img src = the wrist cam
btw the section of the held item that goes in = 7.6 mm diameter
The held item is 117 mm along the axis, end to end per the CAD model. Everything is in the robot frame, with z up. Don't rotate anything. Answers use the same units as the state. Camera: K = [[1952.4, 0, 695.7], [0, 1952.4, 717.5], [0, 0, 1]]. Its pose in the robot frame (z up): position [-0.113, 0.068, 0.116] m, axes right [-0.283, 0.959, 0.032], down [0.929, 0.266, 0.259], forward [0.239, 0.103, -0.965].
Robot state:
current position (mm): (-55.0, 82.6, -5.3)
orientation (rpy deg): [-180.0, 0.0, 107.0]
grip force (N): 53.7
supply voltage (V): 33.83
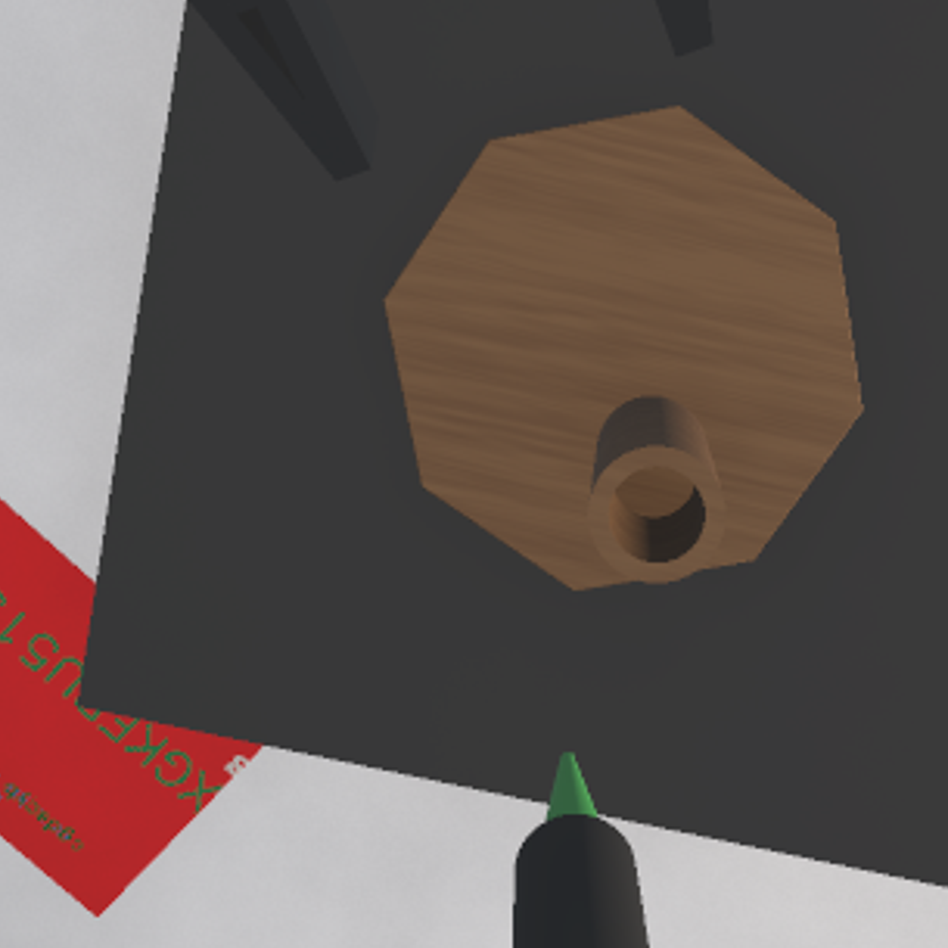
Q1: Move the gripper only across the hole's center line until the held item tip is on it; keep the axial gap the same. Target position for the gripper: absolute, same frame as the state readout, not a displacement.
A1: (-78.3, 86.7, -5.3)
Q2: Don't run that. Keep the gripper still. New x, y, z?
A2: (-55.0, 82.6, -5.3)
